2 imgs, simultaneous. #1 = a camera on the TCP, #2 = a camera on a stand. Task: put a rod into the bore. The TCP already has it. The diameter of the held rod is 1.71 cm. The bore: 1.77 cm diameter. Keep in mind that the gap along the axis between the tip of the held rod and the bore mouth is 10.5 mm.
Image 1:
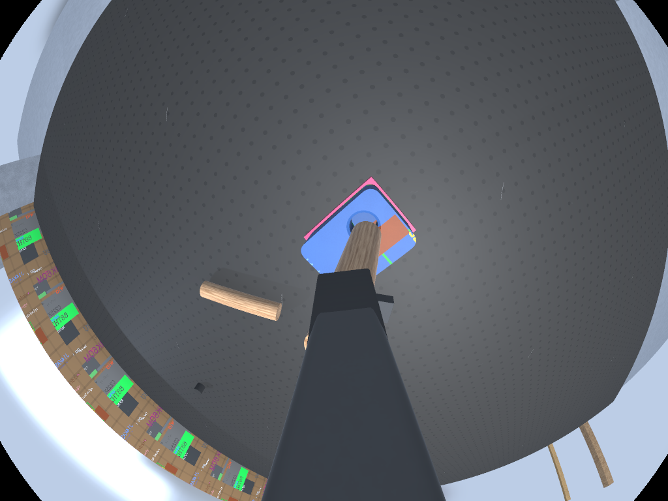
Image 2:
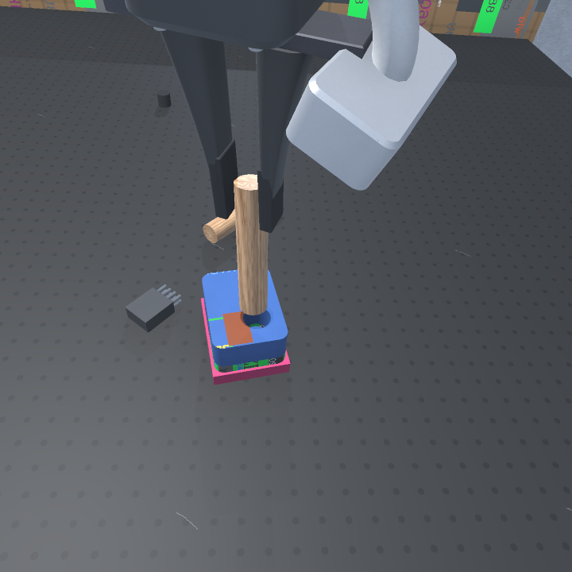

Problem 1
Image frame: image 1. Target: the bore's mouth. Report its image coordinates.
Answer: [363, 227]
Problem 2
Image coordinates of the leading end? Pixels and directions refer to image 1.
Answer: [366, 235]
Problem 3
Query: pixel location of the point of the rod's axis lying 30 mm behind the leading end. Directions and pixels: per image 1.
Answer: [359, 261]
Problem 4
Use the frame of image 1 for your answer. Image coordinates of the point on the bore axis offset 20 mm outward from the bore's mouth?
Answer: [362, 237]
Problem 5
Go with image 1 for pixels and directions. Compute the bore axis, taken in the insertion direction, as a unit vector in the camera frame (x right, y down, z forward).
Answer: [0.12, -0.37, 0.92]
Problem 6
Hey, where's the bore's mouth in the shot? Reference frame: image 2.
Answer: [256, 315]
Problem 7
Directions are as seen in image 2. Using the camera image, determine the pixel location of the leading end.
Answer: [253, 305]
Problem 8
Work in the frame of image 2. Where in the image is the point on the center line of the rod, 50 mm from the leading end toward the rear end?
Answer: [252, 236]
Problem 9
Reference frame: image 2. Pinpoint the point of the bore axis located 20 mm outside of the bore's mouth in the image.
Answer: [257, 294]
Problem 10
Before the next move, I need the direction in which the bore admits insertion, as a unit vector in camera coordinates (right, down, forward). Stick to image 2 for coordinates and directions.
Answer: [-0.07, 0.69, 0.72]
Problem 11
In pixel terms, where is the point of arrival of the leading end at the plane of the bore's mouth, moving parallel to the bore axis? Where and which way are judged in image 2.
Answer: [253, 316]
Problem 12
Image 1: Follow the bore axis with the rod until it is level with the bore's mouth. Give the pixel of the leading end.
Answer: [366, 229]
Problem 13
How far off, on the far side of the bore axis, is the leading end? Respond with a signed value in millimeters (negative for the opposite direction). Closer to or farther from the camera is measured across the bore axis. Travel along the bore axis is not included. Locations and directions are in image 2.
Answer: -1
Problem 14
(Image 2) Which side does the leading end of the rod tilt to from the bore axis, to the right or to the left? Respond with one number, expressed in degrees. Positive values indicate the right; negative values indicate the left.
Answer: +2
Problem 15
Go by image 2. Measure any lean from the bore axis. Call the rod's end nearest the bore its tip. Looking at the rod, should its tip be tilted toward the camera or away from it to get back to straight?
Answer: away
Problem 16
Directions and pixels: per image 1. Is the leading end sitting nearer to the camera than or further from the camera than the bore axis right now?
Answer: further
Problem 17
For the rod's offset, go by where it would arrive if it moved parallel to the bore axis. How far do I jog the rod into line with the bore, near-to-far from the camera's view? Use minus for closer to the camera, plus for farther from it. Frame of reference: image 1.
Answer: -2 mm
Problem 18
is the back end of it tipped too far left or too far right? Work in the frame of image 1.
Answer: left
